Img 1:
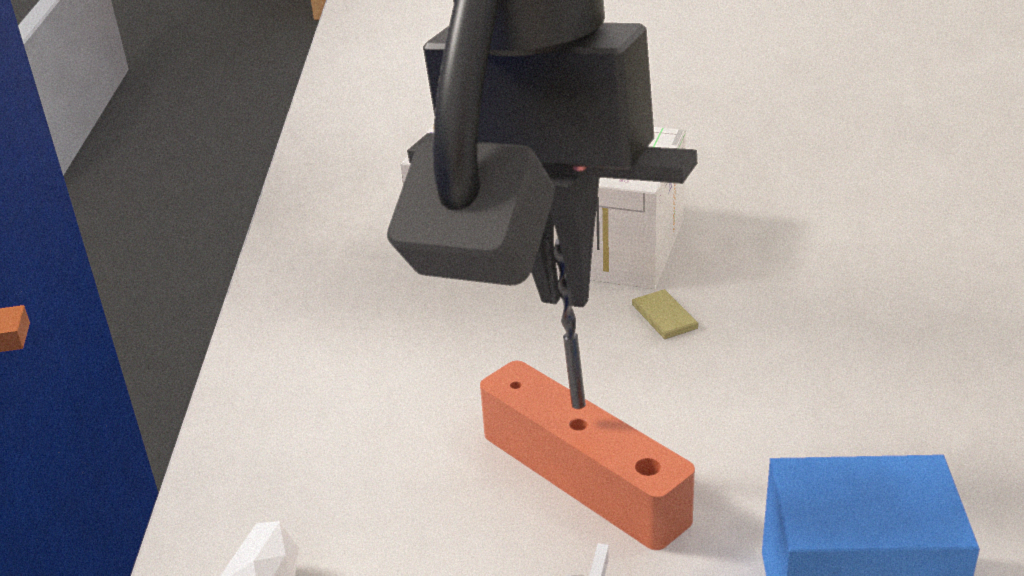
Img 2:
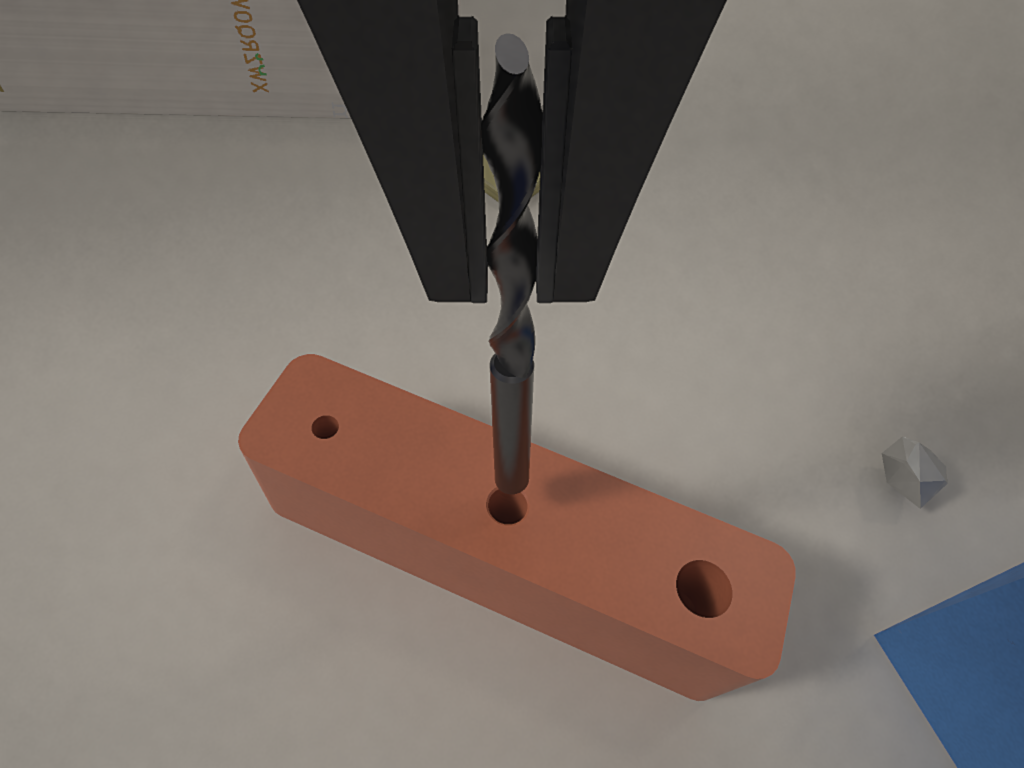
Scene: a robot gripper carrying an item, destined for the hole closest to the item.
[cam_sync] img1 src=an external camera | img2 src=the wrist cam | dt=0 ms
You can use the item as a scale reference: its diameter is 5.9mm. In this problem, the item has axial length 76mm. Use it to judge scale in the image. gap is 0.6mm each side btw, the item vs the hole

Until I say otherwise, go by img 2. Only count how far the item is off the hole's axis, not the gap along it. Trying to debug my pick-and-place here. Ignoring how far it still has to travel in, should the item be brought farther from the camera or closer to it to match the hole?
Closer
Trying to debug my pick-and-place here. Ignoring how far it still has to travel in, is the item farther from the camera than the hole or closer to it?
Farther
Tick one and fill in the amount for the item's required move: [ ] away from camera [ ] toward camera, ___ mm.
Toward camera, 1.0 mm
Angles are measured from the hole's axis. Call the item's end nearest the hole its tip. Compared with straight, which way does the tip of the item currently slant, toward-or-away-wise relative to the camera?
Toward the camera
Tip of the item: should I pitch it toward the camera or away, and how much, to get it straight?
Away, 2°
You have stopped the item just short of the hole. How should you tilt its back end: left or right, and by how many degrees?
Right, 6°
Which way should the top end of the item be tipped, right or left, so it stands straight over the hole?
It should be tipped right.
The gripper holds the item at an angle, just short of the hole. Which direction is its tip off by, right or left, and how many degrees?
Right, 6 degrees
